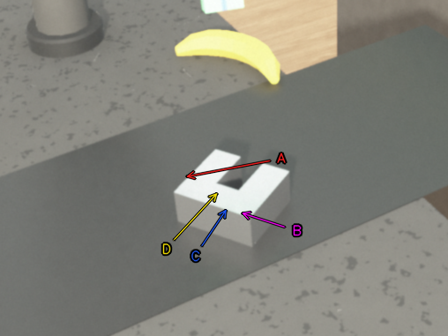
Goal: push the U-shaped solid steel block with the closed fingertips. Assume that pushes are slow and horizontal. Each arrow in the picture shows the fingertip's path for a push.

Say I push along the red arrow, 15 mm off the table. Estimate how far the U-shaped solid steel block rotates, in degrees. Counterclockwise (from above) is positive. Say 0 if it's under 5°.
32
